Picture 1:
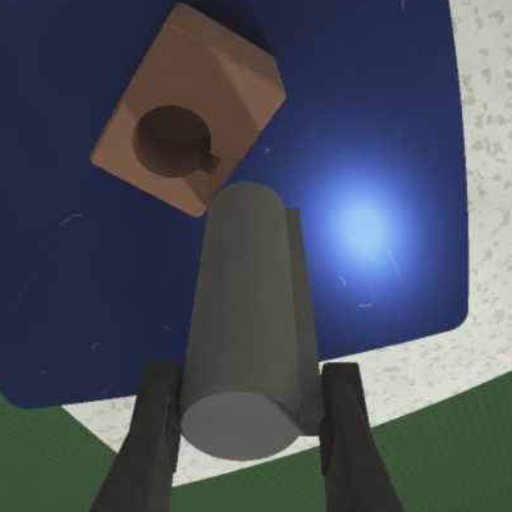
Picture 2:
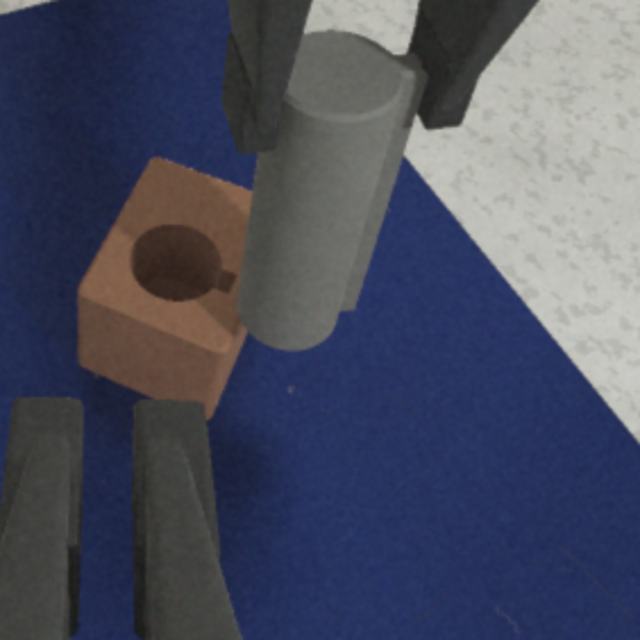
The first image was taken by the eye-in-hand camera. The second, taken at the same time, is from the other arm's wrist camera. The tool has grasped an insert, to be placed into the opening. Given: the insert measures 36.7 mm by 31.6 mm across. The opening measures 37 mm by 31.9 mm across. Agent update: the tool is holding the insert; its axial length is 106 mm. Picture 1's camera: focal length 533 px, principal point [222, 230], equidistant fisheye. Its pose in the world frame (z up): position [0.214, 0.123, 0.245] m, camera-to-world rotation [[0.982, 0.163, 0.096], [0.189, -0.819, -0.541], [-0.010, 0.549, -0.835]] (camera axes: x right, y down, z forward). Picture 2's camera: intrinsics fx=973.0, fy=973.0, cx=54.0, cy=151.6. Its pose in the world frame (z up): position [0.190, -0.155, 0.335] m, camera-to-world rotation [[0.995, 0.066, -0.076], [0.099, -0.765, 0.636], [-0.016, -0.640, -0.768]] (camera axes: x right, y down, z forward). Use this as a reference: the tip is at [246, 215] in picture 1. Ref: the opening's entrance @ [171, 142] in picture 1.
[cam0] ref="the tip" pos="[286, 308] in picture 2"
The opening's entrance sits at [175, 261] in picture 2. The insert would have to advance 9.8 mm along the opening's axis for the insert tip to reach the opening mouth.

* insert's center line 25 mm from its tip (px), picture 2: [295, 264]
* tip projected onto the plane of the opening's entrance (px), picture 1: [246, 202]
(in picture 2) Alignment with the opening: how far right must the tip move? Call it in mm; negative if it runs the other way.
-38.5
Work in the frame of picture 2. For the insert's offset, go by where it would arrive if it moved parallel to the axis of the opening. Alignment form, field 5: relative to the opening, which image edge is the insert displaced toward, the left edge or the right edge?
Right edge
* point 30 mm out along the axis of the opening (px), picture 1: [163, 177]
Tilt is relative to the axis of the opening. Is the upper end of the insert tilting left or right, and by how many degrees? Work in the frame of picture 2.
Left, 3 degrees
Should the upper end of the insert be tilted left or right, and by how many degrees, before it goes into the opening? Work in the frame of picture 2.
Right, 3 degrees
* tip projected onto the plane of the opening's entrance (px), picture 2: [281, 324]
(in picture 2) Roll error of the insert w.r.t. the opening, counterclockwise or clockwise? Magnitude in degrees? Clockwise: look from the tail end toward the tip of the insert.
33° counterclockwise
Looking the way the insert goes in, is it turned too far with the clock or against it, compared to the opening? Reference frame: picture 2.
Against it
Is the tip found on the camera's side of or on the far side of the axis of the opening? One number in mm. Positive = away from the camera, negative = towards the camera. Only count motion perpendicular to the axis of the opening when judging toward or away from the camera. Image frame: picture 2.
-14.1
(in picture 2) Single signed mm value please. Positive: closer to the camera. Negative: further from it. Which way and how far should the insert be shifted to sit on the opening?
-14.1
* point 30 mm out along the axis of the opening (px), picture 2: [183, 210]
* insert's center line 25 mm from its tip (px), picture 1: [245, 249]
